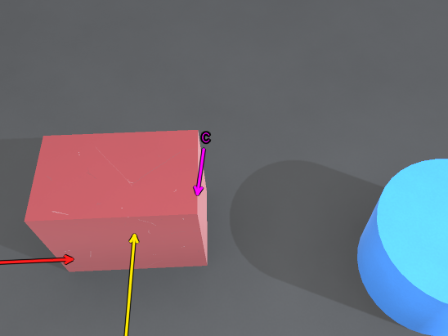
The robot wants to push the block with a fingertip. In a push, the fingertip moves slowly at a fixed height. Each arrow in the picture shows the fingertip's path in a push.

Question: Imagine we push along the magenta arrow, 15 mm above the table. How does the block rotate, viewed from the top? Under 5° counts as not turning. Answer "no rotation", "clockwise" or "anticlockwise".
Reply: clockwise

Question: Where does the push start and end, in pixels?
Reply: From (203, 149) to (197, 193)
